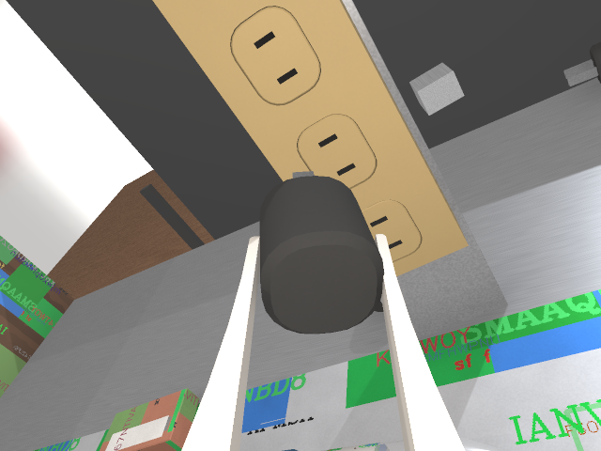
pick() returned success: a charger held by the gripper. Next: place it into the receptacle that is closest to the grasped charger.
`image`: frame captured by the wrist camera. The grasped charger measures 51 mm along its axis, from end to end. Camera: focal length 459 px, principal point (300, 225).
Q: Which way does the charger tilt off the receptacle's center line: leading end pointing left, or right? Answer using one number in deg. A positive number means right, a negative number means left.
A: -6.9
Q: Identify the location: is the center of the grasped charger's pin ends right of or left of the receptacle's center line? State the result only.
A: left
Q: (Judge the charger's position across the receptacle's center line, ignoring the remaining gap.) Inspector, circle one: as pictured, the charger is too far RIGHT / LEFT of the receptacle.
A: Left
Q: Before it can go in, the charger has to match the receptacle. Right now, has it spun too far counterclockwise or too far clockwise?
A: clockwise
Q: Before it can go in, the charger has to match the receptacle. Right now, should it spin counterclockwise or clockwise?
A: counterclockwise
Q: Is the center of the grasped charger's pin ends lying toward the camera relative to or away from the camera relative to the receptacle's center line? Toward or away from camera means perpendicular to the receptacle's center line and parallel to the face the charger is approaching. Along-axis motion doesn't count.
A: away
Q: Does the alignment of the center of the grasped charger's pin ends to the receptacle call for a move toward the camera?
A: yes
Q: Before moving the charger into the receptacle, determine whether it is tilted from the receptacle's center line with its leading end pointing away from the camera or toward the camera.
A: away
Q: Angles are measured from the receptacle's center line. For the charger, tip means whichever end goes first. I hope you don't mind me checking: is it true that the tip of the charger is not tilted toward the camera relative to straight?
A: Yes
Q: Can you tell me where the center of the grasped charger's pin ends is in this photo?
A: (303, 192)
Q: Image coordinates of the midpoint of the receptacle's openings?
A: (337, 155)
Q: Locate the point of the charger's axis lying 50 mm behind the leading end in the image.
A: (323, 289)
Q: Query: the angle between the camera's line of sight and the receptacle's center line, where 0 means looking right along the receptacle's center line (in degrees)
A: 24.7 degrees
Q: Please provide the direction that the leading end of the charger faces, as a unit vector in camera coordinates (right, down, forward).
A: [-0.08, -0.48, 0.87]
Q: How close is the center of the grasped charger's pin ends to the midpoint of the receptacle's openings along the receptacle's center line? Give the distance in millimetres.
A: 23 mm
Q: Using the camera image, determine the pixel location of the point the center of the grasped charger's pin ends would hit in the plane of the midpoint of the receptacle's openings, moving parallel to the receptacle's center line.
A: (305, 161)
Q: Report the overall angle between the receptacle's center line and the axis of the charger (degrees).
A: 8.1 degrees
